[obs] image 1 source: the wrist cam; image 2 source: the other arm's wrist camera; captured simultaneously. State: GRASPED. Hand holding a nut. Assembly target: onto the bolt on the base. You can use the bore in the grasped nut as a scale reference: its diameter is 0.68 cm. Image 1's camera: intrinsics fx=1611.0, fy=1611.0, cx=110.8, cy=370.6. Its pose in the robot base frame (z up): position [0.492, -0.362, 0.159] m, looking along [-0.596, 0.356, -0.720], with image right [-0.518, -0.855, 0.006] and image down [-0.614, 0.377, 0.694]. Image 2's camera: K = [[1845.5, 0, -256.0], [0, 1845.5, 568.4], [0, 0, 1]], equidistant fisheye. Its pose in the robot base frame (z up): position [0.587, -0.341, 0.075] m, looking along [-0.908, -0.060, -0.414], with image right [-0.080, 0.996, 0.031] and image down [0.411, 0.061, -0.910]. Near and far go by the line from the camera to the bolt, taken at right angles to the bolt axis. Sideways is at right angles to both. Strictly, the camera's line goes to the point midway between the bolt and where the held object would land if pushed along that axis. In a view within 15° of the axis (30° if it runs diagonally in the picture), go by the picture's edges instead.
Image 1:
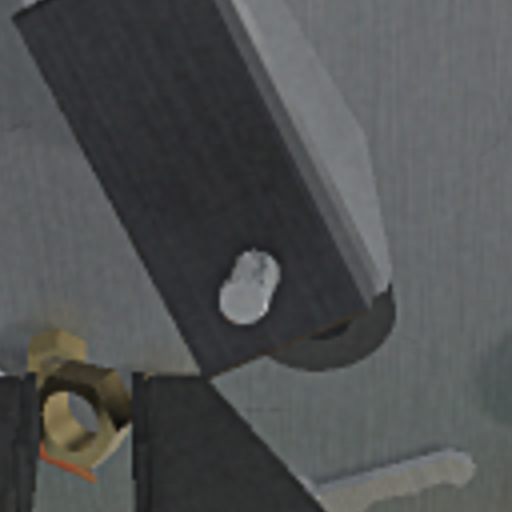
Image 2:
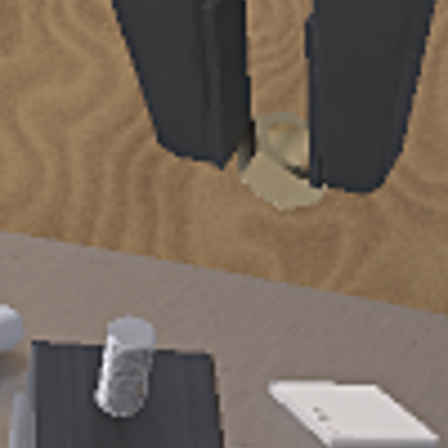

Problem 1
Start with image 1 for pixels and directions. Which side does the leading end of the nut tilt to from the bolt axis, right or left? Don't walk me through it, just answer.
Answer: Right
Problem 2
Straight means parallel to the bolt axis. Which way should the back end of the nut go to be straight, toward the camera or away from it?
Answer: Toward the camera, by 9°.
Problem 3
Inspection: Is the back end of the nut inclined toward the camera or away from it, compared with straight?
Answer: The back end is inclined 9° away from the camera.
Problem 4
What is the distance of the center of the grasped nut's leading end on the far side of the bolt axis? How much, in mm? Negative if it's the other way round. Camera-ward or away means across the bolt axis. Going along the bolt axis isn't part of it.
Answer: 8.1
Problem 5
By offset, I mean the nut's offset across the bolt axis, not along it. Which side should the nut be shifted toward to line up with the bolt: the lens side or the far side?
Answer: the lens side
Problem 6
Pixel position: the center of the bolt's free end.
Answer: (242, 302)
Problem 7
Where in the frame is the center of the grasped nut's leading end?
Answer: (94, 404)
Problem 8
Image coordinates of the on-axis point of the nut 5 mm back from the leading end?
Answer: (71, 421)
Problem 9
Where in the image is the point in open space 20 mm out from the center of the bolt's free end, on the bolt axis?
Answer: (215, 360)
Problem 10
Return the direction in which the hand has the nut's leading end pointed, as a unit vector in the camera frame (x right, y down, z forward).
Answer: [0.48, -0.35, 0.80]
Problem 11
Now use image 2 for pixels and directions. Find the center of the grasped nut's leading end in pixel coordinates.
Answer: (275, 176)
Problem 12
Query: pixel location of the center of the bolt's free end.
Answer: (132, 331)
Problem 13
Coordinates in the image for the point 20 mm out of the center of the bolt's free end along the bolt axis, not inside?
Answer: (156, 203)
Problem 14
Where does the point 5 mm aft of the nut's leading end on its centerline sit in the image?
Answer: (294, 145)
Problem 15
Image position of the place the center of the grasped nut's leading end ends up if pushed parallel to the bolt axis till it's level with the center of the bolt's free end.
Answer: (232, 355)
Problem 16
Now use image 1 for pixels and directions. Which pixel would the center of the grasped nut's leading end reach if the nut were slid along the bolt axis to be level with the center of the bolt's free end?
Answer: (145, 320)
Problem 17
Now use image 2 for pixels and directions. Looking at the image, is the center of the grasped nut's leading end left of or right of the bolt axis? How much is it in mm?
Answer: Right, 12.4 mm
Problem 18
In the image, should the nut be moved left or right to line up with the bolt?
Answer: Left
